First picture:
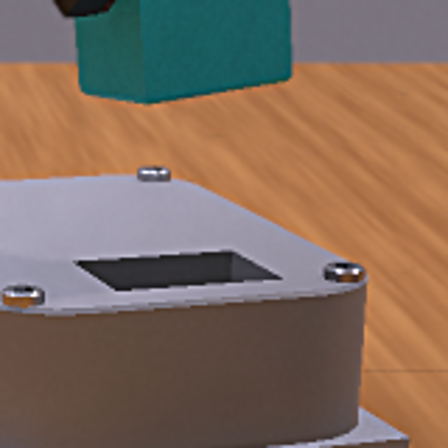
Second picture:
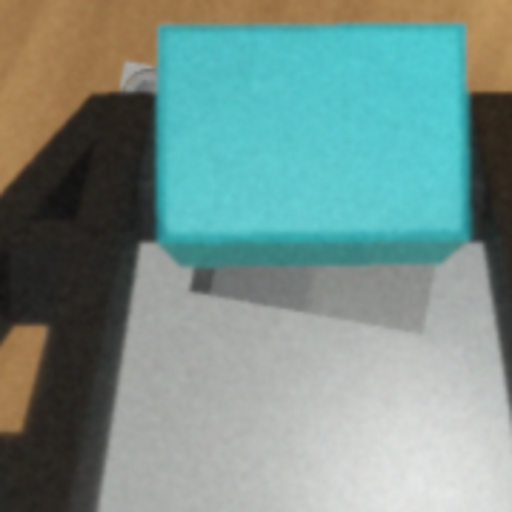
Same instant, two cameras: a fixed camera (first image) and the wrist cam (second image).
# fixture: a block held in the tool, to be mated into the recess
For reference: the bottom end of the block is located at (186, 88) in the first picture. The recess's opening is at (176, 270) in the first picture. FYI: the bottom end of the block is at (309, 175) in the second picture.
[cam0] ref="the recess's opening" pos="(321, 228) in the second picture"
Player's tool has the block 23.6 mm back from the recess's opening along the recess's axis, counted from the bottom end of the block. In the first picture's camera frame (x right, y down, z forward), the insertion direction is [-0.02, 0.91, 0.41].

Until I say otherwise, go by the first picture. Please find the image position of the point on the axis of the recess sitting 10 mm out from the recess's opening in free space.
(179, 194)
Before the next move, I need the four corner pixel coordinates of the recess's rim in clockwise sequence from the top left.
(71, 261), (232, 250), (284, 279), (116, 291)
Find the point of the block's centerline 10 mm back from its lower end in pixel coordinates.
(181, 6)
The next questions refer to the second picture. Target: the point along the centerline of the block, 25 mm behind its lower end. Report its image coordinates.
(312, 136)
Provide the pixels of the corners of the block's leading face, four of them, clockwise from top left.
(188, 93), (428, 91), (431, 257), (188, 260)
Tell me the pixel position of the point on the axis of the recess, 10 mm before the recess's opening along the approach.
(315, 213)
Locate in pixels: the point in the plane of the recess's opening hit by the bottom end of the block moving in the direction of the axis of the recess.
(323, 217)
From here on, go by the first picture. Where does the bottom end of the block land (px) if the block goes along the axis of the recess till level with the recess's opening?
(180, 272)
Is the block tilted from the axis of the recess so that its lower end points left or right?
right
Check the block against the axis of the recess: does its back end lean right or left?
left
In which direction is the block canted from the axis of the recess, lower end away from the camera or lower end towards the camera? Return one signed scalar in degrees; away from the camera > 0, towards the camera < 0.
-1
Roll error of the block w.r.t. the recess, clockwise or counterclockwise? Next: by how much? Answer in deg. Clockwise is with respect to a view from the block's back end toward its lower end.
counterclockwise, 11 degrees
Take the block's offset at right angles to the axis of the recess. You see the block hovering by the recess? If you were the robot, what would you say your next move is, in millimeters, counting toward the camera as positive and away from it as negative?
-1.1 mm
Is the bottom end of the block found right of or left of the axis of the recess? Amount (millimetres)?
right, 0.5 mm
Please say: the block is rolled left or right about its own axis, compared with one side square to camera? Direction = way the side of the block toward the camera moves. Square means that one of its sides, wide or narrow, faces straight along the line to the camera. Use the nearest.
right
